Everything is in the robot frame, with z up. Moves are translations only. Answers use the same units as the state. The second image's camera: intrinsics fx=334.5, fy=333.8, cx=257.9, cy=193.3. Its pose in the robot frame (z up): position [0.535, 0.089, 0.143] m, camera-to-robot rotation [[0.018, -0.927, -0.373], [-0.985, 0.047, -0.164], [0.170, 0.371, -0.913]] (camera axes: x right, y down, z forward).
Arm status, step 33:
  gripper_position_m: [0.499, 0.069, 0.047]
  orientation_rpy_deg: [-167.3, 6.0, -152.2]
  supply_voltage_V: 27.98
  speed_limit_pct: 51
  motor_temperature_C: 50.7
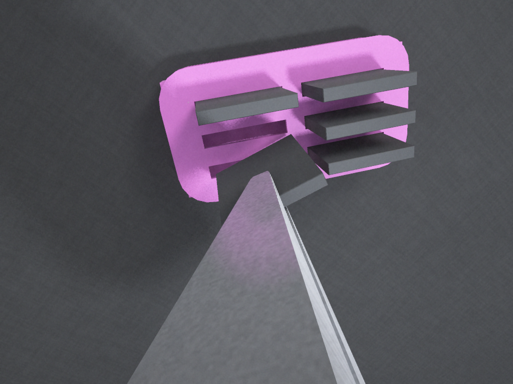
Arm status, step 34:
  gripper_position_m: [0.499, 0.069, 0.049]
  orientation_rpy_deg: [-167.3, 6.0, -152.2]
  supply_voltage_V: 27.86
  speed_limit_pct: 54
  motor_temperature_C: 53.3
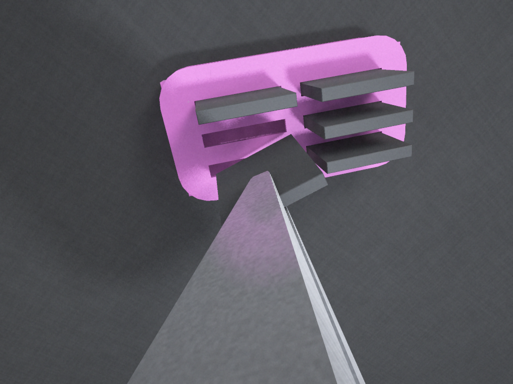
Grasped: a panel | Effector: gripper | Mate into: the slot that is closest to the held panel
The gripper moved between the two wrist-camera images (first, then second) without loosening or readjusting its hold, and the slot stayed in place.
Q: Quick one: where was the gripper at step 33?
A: [0.499, 0.069, 0.047]

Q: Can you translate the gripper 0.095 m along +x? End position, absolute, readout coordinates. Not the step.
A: [0.594, 0.069, 0.049]

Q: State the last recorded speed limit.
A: 54%
